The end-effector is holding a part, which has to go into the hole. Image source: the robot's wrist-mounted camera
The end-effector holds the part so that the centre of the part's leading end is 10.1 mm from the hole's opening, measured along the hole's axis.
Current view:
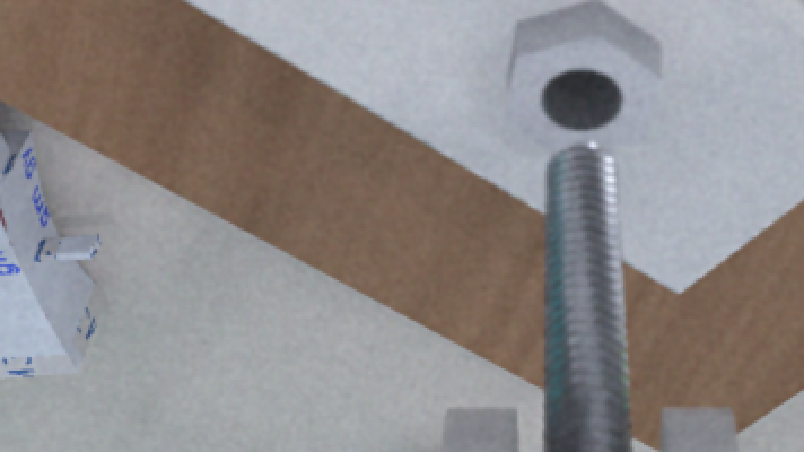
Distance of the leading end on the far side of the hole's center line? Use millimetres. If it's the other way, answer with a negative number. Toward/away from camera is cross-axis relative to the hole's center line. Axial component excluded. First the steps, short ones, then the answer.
Leading end at (581, 165), hole at (581, 100)
Gap along the axis ≈ 10.1 mm
Pushed straight in, it lands at (581, 84)
Its miss has a component of 15.9 px nearer to the camera
Scale that way ≈ 8.63 px/mm
Offset = 15.9 / 8.63 = 1.8 mm
Final answer: -1.8

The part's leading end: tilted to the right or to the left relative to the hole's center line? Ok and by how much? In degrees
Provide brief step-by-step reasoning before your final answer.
Leading end at (581, 165)
20 mm back along its center line: (586, 372)
If it were straight, that would be at (579, 370)
The difference has a component of 6.2 px to the right
At about 14.5 px/mm, that's 6.2 / 14.5 = 0.4 mm
Its back end leans asin(0.4 / 20) = 1° that way, so its leading end points to the left
Final answer: 1° left

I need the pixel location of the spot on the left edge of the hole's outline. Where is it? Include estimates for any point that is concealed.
(540, 100)

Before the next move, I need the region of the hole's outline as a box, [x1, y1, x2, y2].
[540, 68, 622, 131]
